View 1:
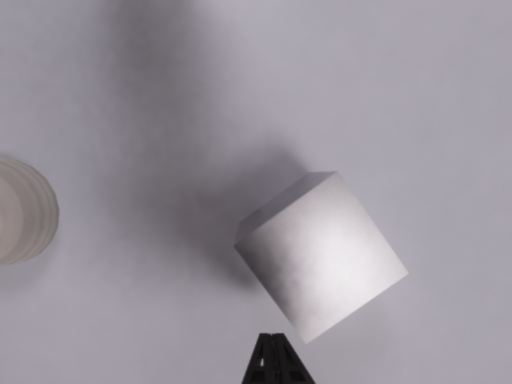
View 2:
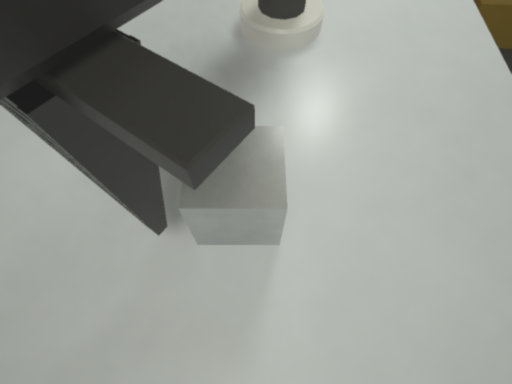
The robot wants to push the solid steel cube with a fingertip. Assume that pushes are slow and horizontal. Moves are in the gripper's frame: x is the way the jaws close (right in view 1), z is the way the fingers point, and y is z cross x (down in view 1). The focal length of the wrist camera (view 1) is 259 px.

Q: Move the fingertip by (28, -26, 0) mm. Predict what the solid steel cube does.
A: It slides, and turns counterclockwise by about 25° (seen from above).
